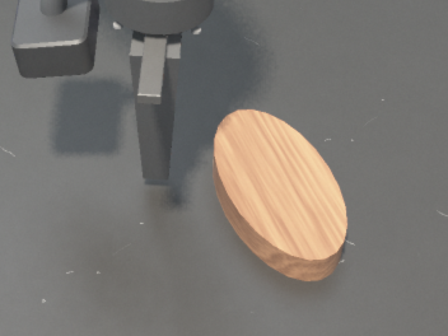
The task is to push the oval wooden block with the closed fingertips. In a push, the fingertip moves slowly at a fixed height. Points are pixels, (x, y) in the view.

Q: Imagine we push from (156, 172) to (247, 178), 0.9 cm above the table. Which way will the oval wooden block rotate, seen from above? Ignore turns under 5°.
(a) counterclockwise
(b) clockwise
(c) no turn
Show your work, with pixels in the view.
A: In the view, it goes mostly right.
The center of mass is at (277, 191).
The push's line passes above the center of mass.
Pushing right, above the center of mass, turns it clockwise.
Answer: b
